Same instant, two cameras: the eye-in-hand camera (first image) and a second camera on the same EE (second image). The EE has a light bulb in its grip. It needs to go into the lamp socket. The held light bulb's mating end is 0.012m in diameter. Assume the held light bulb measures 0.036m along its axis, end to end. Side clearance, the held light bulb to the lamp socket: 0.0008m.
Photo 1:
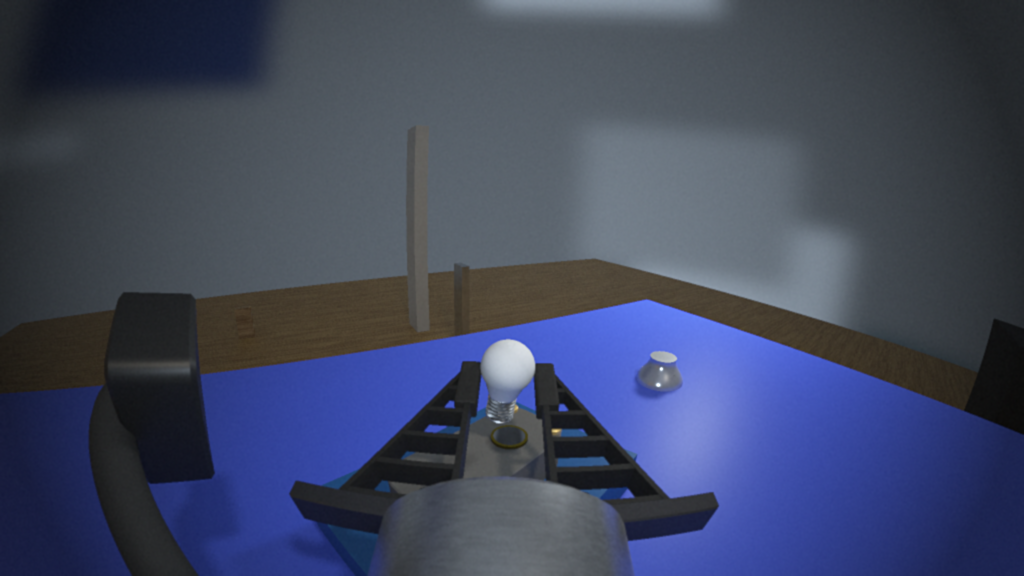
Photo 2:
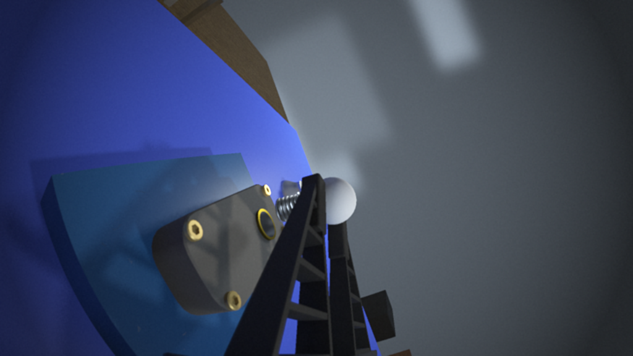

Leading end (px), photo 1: [499, 414]
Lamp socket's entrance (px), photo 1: [509, 435]
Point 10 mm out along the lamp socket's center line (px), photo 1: [510, 416]
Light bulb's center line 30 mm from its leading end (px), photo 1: [509, 356]
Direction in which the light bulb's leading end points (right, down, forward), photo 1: [-0.15, 0.91, 0.38]
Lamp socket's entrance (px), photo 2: [267, 224]
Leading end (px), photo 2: [279, 210]
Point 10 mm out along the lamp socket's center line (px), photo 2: [284, 217]
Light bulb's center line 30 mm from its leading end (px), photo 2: [342, 198]
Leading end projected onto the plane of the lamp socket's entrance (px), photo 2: [262, 217]
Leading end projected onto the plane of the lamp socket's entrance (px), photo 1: [498, 433]

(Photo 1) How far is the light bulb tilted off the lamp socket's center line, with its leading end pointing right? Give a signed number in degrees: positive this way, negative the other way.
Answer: -7

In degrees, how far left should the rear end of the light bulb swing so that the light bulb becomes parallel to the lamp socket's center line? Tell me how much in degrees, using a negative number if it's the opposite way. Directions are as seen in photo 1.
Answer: 7

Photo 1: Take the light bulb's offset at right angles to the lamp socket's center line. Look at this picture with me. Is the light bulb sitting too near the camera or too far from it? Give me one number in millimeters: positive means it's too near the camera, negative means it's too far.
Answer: -1.3 mm

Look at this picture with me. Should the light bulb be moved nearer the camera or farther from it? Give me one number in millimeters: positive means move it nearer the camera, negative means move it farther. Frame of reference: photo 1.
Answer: +1.3 mm

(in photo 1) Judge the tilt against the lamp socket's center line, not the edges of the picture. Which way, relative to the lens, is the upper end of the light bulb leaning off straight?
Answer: Toward the lens
